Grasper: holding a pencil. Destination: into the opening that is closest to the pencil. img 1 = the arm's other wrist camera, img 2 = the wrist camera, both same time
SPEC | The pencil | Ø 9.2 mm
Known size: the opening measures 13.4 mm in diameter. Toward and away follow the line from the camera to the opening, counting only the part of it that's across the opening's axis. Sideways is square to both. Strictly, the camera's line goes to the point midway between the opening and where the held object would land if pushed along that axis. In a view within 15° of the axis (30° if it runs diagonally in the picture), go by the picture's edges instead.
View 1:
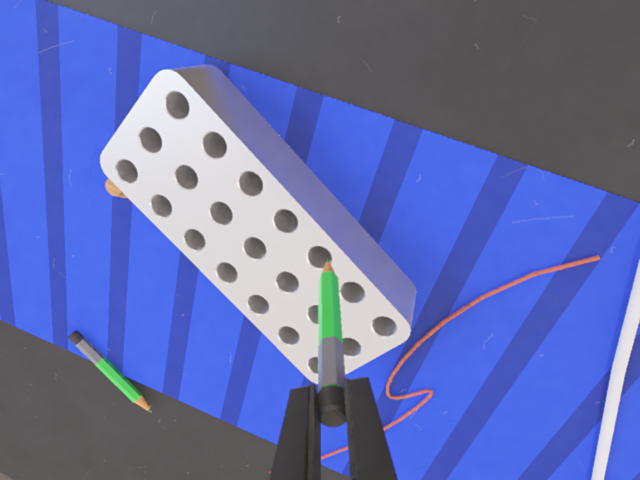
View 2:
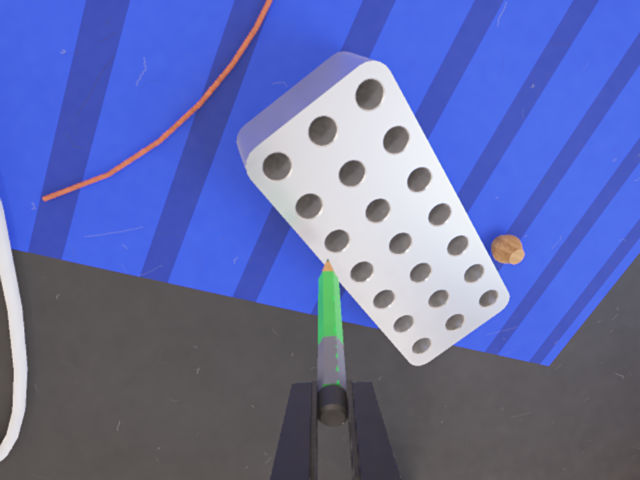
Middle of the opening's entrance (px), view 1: (319, 258)
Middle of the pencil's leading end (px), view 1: (327, 259)
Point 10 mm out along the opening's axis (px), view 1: (313, 267)
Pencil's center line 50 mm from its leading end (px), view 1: (329, 321)
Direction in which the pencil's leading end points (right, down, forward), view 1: [0.00, -0.44, 0.90]
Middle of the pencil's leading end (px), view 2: (327, 259)
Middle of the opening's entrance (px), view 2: (337, 241)
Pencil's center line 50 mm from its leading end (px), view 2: (329, 320)
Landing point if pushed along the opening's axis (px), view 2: (322, 249)
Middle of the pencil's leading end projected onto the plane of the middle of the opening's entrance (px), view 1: (332, 251)
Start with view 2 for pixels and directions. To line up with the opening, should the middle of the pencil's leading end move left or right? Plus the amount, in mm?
Right, 9 mm
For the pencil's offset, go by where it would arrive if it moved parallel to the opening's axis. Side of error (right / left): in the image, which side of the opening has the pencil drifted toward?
Left
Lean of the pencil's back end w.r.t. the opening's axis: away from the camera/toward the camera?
Toward
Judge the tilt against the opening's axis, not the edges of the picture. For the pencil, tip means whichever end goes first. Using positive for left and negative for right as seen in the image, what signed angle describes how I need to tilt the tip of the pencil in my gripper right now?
12°
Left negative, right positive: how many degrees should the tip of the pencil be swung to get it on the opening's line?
-12°
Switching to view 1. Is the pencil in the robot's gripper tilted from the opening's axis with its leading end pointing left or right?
Left
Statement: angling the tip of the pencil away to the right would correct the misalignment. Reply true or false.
true
